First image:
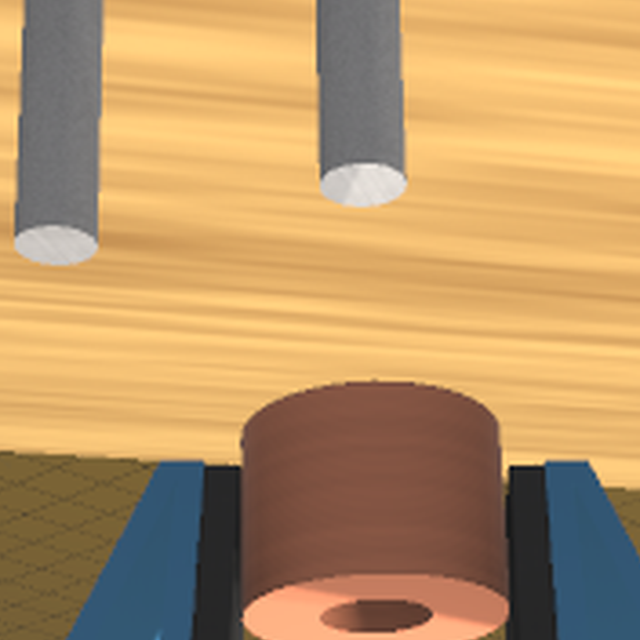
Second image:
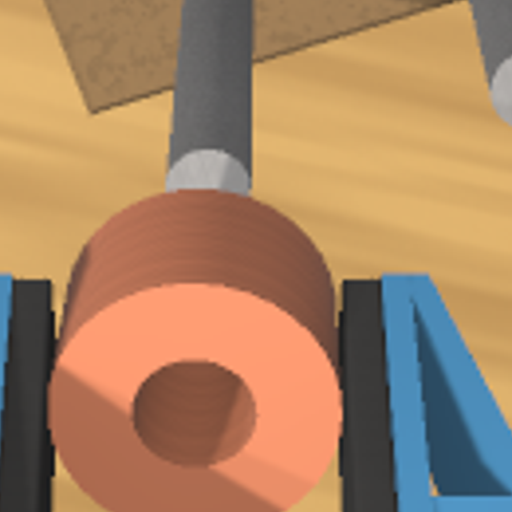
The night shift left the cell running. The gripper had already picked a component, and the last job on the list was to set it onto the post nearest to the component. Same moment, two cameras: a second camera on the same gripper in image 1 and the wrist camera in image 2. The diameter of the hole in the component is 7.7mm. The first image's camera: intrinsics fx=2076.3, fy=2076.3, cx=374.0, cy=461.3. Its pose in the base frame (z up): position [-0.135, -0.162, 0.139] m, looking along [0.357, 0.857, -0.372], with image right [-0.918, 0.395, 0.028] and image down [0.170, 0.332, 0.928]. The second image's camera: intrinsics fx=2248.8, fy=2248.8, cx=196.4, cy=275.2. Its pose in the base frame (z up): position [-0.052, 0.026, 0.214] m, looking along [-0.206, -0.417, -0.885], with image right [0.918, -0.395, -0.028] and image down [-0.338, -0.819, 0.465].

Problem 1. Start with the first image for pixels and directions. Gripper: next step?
It's lined up and straight, so push it straight on.
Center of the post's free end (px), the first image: (363, 185)
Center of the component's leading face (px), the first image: (370, 431)
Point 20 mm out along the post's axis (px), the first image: (370, 438)
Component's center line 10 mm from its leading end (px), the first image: (375, 567)
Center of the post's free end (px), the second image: (208, 188)
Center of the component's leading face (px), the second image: (201, 309)
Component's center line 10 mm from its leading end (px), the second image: (196, 385)
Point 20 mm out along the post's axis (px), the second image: (201, 318)
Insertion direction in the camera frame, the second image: [0.03, -0.46, 0.89]
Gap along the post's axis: 19 mm
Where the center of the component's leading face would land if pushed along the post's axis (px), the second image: (207, 184)
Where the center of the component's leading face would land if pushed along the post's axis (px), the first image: (363, 187)
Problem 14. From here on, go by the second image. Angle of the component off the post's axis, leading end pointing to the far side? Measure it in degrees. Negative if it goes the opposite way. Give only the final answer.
0
